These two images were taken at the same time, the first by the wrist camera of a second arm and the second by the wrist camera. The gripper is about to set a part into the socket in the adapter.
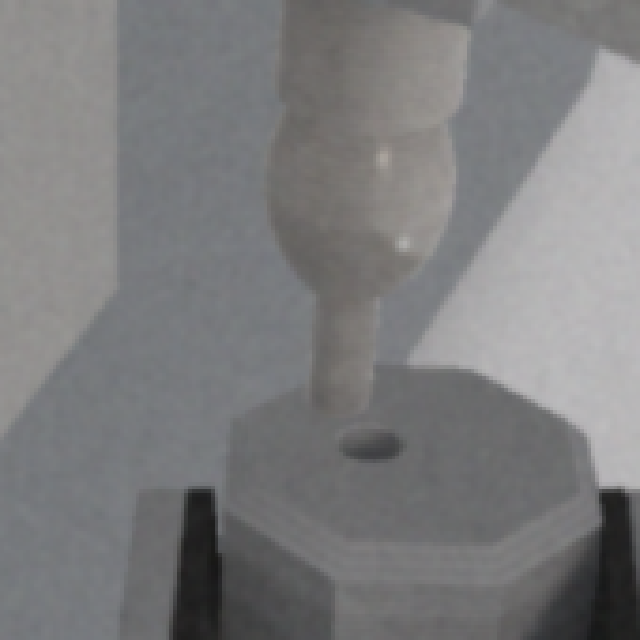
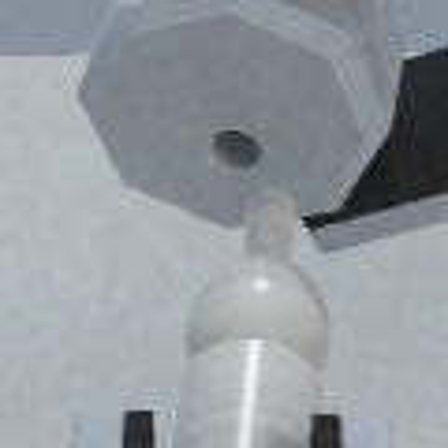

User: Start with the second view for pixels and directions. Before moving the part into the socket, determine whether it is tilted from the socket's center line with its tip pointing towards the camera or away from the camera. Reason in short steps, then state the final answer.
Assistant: If it were straight, the part would be seen about 42° from end-on
It's seen about 38° from end-on
Its back end leans 42 - 38 = 4° towards the camera, so its tip points away from the camera
Answer: Away

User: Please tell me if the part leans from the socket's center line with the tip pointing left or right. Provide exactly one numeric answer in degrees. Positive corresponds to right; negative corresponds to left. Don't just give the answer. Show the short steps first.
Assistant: Tip at x=272, y=207
20 mm back along its center line: x=254, y=358
If it were straight, that would be at x=233, y=367
The difference has a component of 18.5 px right
At about 12.34 px/mm, that's 18.5 / 12.34 = 1.5 mm
Its back end leans asin(1.5 / 20) = 4° that way, so its tip points left
Answer: -4

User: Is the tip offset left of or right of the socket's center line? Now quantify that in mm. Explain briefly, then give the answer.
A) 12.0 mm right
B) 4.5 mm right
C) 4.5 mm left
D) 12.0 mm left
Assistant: Tip at x=272, y=207, socket at x=234, y=152
Gap along the axis ≈ 5.7 mm
Pushed straight in, it lands at x=281, y=166
Its miss has a component of 49.1 px right
Scale that way ≈ 11.02 px/mm
Offset = 49.1 / 11.02 = 4.5 mm
Answer: B
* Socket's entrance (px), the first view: x=370, y=442
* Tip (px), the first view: x=337, y=399
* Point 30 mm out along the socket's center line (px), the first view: x=398, y=48
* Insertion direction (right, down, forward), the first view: [-0.08, 0.84, 0.53]
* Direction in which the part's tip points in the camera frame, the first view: [-0.11, 0.78, 0.61]
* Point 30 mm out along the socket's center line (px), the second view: x=170, y=389
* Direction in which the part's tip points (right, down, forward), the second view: [0.06, -0.67, 0.74]
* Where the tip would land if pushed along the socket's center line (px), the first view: x=333, y=469

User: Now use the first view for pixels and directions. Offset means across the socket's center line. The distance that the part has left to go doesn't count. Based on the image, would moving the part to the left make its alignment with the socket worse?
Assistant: Yes

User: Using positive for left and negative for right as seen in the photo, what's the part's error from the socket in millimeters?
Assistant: +2.4 mm
